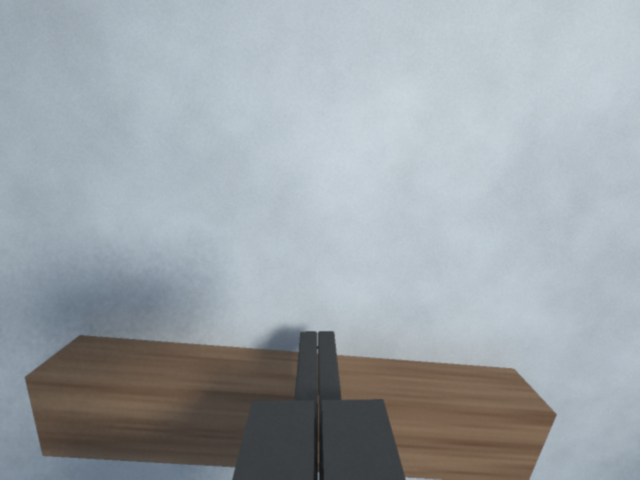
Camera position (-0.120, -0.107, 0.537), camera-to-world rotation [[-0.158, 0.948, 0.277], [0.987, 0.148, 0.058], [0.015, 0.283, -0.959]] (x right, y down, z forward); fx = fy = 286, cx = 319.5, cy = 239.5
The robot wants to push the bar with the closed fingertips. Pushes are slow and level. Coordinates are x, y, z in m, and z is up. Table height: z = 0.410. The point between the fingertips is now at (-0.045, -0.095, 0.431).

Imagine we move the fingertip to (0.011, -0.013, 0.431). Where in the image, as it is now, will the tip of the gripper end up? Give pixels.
(462, 457)

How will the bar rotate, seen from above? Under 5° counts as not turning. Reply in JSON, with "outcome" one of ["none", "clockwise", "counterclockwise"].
{"outcome": "clockwise"}

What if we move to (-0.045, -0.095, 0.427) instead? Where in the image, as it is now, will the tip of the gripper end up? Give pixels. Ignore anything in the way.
(317, 334)
